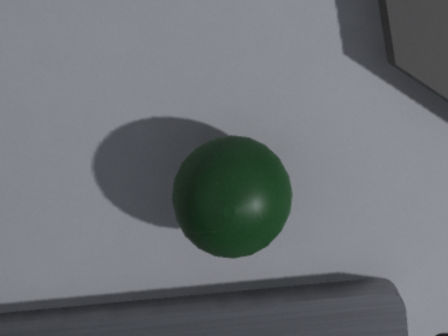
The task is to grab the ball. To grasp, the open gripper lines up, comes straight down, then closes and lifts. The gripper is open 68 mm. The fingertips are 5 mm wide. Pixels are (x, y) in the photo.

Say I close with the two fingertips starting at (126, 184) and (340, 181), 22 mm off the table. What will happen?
It's held firmly, and lifts cleanly.
